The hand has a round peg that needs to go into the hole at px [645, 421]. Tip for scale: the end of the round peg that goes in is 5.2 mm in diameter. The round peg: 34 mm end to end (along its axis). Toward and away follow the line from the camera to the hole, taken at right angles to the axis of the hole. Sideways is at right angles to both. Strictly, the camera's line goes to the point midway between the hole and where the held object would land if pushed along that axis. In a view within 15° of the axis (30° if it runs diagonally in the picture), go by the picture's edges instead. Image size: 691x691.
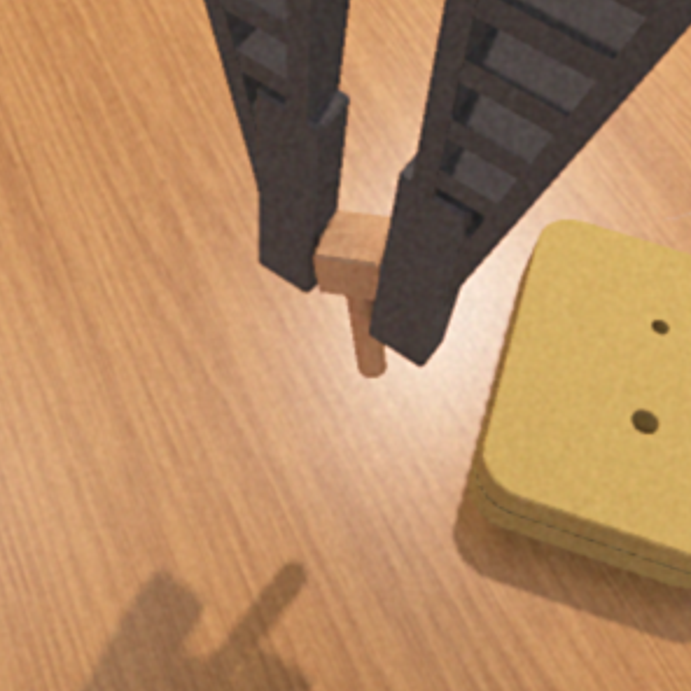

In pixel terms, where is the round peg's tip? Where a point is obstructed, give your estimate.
(372, 366)
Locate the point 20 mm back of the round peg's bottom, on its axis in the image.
(362, 295)
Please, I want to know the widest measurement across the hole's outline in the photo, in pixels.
30 px
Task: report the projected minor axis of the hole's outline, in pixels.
22 px
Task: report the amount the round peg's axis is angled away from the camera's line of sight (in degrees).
34 degrees
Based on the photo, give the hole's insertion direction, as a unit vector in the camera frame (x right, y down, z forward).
[-0.10, 0.54, 0.83]
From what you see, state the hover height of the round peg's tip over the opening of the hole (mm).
18 mm
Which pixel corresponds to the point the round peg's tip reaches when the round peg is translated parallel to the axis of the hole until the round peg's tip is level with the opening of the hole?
(356, 418)
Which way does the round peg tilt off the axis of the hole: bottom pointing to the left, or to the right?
Right
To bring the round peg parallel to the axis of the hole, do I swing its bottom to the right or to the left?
Left
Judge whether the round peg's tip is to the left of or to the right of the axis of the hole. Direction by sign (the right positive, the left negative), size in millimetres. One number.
-48
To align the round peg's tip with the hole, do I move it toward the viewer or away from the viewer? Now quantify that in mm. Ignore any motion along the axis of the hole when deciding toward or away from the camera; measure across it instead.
Away, 30 mm
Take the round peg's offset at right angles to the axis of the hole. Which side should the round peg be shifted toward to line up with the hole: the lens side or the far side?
the far side
